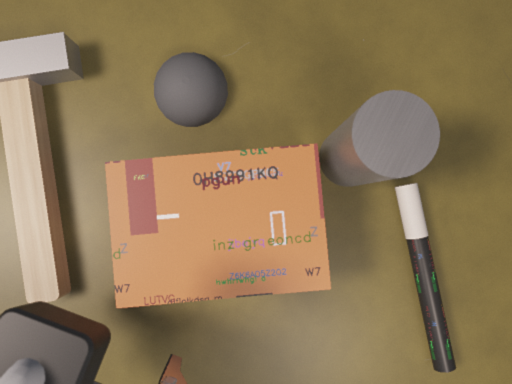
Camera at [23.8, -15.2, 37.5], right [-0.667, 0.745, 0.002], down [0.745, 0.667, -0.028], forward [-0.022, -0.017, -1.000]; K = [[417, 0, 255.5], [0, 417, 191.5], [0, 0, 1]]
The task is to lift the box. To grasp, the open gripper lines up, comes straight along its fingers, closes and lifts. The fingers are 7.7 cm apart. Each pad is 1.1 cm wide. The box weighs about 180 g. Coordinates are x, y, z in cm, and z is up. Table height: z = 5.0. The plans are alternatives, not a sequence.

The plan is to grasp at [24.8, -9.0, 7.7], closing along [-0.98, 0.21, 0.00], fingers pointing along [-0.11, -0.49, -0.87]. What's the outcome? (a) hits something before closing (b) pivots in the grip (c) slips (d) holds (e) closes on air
c

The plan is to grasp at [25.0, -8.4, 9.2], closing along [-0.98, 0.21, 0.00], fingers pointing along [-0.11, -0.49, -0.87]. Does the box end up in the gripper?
No

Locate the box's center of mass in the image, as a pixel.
[221, 223]
